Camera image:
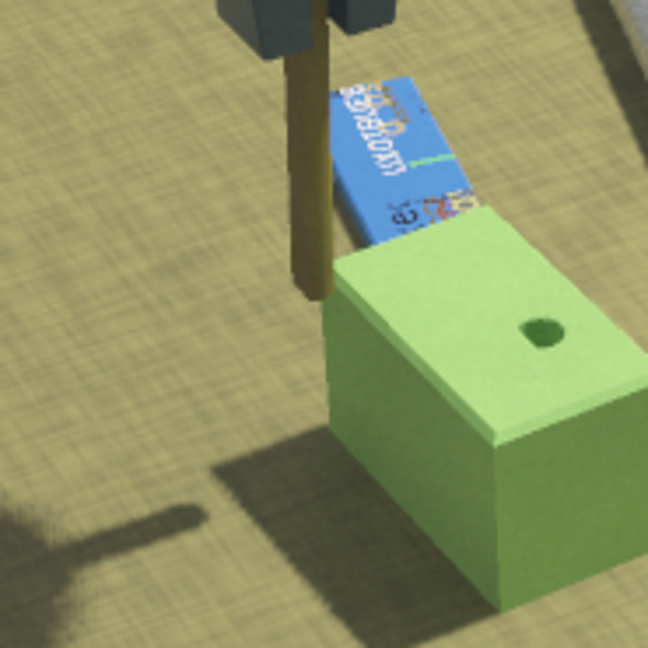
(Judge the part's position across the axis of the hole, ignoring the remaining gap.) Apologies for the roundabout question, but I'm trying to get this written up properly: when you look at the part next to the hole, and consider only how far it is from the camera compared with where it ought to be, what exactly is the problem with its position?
It's too far from the camera

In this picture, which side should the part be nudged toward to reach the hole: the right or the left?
It should be nudged toward the right.

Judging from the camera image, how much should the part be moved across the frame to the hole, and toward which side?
34.5 mm toward the right

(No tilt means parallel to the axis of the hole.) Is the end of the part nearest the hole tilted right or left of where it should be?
left

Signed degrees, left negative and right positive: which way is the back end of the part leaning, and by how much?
+2°

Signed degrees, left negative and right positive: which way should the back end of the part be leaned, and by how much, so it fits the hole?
-2°
